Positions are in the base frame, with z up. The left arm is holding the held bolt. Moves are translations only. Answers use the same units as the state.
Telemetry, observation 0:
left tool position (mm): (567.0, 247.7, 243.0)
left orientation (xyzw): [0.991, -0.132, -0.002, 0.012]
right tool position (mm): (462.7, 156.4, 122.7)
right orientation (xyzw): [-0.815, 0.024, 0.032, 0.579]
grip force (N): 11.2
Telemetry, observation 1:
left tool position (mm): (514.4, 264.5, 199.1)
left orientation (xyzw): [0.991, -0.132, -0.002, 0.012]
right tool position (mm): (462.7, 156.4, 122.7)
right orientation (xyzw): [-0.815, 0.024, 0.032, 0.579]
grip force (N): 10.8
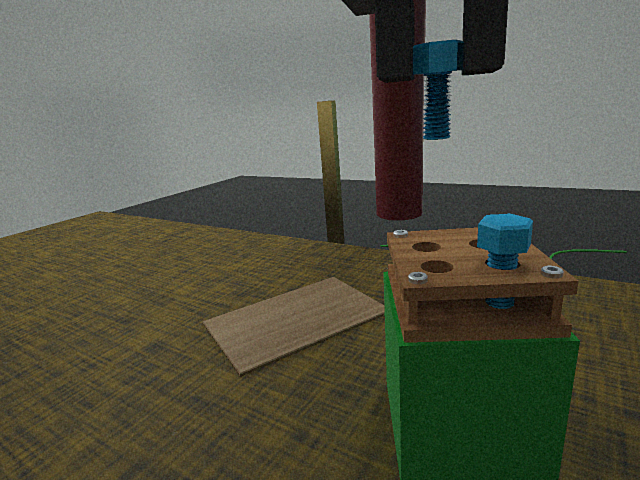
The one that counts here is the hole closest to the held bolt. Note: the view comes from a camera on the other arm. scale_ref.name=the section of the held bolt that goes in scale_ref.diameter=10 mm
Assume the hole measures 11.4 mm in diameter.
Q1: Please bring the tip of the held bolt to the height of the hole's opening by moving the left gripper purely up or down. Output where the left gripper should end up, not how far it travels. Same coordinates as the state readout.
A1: (514.4, 264.5, 156.4)
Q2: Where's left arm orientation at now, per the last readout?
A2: [0.991, -0.132, -0.002, 0.012]
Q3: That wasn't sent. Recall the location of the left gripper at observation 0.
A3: (567.0, 247.7, 243.0)
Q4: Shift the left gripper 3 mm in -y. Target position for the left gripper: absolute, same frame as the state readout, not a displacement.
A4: (514.4, 261.5, 199.1)
